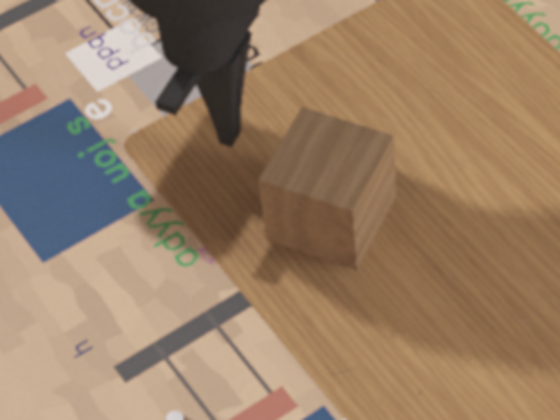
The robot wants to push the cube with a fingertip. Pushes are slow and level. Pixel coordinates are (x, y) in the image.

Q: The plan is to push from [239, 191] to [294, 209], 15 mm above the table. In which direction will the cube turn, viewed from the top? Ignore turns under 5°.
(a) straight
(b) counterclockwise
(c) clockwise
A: b
